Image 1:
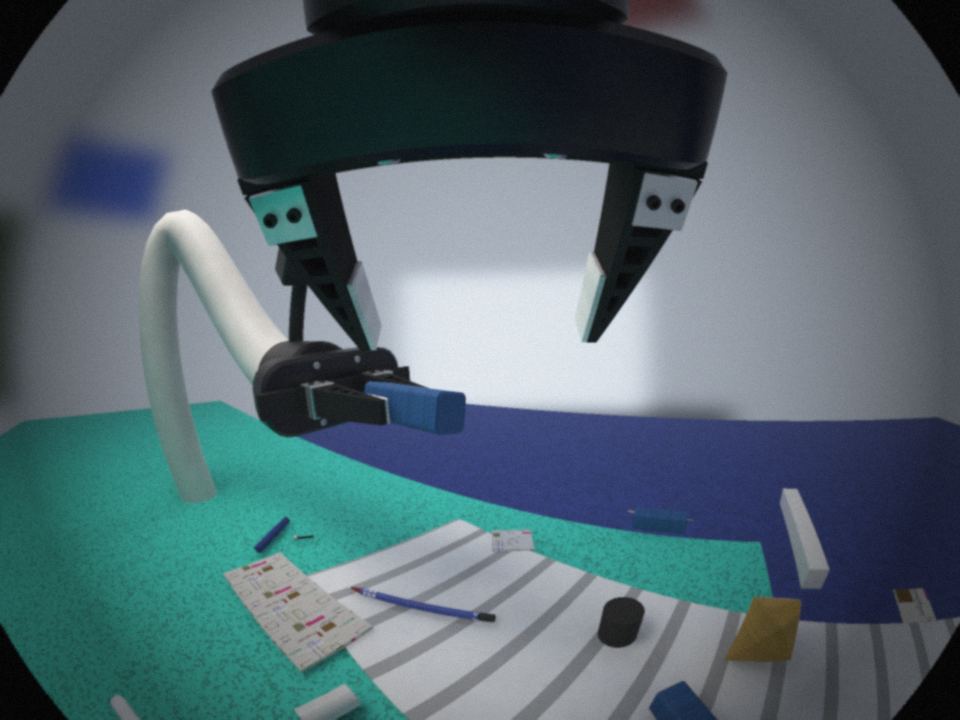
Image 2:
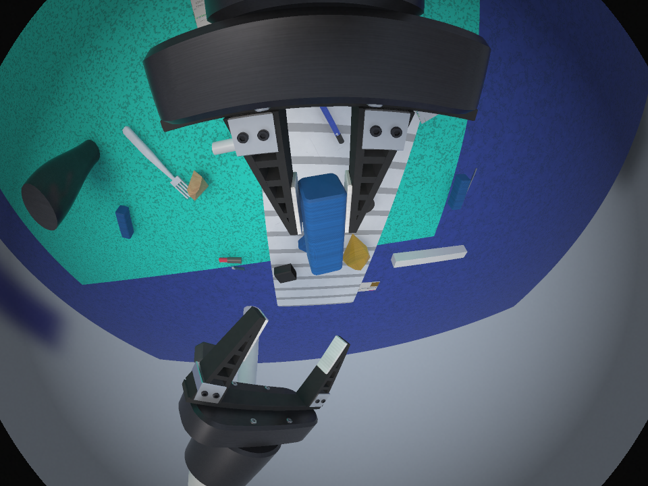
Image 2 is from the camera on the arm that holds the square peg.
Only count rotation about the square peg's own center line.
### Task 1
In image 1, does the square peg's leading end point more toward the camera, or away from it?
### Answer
Toward
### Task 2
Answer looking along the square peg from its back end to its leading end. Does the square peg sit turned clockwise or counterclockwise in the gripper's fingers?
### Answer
Counterclockwise
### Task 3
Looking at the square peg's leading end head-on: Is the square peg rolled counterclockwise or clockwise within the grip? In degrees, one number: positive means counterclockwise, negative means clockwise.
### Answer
-13
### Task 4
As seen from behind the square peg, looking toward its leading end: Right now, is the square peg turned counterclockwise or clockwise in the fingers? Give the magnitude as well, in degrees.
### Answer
13 degrees counterclockwise
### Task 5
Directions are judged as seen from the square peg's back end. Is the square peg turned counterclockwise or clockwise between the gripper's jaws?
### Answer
Counterclockwise
